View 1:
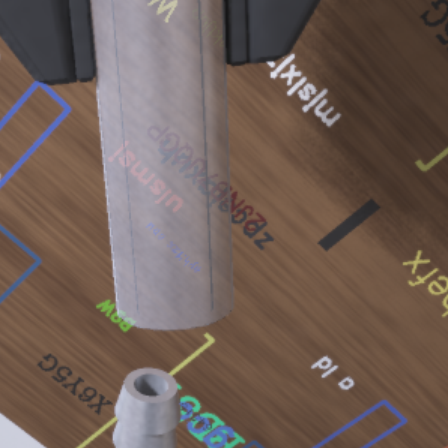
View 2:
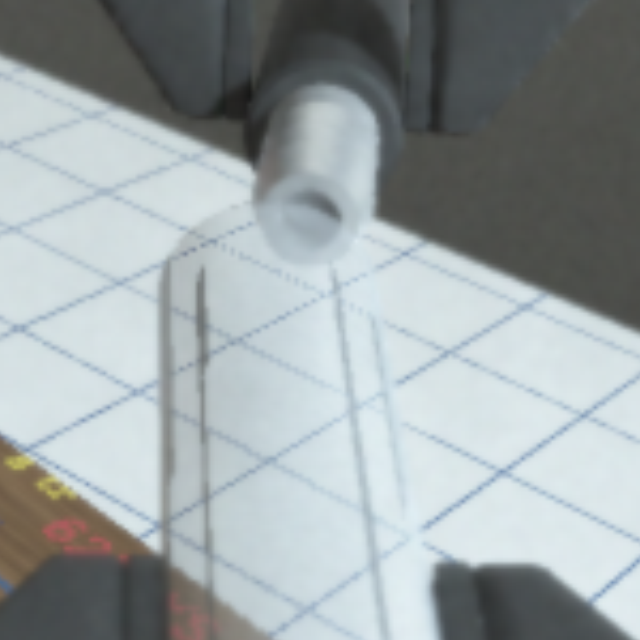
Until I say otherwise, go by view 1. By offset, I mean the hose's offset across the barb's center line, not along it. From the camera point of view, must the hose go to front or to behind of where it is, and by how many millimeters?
To front, 1.5 mm

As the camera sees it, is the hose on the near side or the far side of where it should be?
the far side

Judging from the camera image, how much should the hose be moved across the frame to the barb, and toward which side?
2.0 mm toward the left

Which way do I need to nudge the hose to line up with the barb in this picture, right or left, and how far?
Left, 2.0 mm

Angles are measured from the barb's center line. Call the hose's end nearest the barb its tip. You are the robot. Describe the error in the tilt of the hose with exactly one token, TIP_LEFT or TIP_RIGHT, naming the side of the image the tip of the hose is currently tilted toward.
TIP_RIGHT

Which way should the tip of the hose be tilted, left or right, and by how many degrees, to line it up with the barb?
Left, 9.6 degrees

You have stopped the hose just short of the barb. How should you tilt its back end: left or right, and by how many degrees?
Right, 9.6°

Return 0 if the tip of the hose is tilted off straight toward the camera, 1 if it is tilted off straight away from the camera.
0
